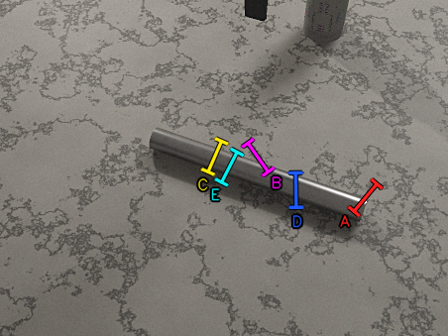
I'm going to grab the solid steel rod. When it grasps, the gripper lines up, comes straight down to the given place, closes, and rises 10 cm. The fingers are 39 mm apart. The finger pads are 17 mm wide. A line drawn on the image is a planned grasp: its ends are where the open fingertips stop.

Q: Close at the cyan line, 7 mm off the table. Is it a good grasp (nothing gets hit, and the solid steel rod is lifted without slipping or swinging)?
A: Yes
